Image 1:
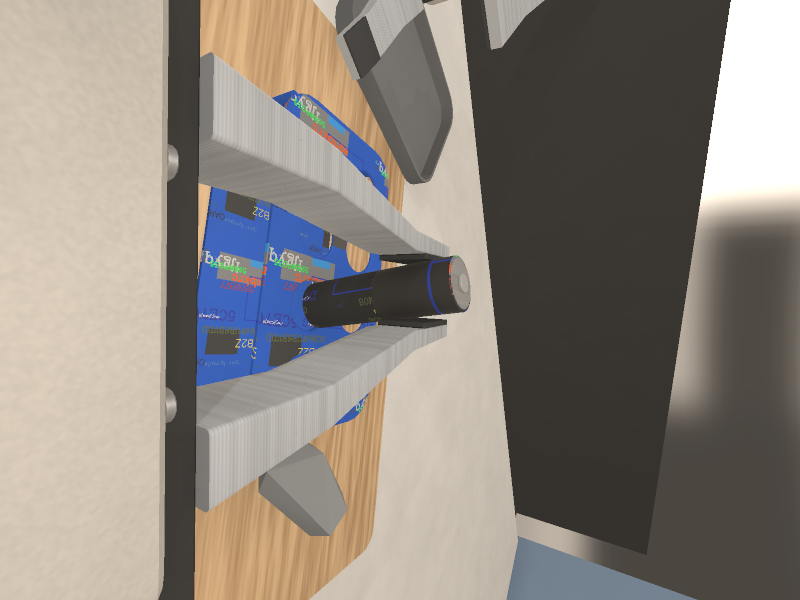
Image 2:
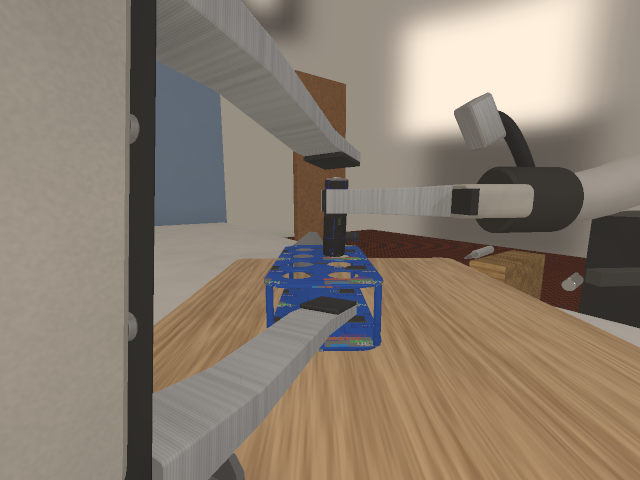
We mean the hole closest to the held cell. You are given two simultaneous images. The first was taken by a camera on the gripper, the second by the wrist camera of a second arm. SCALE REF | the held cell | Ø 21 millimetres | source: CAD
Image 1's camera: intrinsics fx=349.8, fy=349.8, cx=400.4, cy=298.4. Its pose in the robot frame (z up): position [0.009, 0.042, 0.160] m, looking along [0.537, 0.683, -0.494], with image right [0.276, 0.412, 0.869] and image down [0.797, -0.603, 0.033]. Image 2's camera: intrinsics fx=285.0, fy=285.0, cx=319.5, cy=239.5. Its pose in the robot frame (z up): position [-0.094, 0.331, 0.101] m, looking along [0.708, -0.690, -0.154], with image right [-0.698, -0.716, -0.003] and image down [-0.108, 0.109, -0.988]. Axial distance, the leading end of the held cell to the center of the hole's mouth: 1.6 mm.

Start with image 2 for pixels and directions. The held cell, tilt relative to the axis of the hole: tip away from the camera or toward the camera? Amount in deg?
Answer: Away, 9°
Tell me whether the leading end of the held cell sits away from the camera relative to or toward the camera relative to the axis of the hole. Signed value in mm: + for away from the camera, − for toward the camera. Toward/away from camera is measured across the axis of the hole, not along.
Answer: -0.7
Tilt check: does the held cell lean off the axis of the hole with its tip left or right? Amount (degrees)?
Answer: Left, 2°
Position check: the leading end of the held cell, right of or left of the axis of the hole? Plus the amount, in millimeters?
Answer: Left, 3.6 mm
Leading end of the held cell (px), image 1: [318, 305]
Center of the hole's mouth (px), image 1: [310, 305]
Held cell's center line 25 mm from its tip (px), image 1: [362, 298]
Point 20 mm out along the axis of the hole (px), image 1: [344, 307]
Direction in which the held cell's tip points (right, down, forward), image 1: [-0.86, 0.12, 0.50]
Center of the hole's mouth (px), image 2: [337, 255]
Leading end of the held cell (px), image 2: [333, 253]
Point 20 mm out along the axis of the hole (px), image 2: [337, 234]
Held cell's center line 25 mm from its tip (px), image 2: [334, 228]
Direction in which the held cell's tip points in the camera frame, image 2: [-0.02, 0.95, 0.30]
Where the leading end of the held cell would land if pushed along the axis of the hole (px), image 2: [333, 255]
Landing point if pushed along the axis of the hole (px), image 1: [316, 305]
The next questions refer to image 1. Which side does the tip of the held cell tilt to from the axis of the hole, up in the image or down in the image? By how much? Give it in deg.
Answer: Down, 9°
